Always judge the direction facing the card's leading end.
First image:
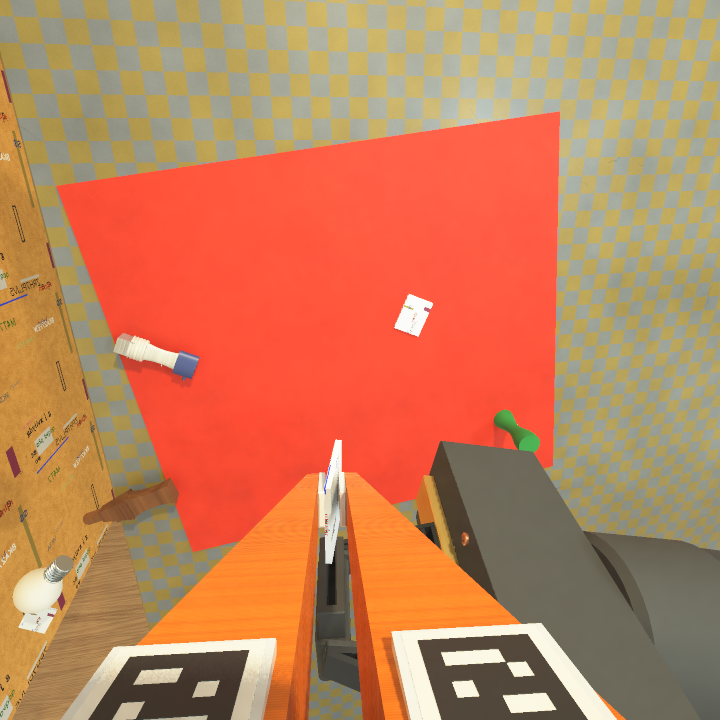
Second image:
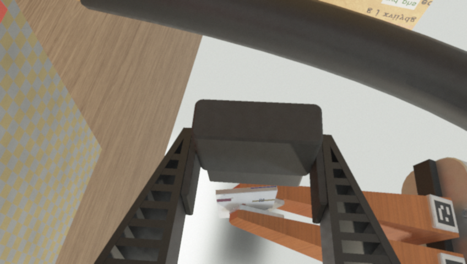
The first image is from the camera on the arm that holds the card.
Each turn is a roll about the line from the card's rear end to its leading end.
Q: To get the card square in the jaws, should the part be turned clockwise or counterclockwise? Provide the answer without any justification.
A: clockwise

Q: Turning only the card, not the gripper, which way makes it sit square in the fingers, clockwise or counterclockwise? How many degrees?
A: clockwise, 9°
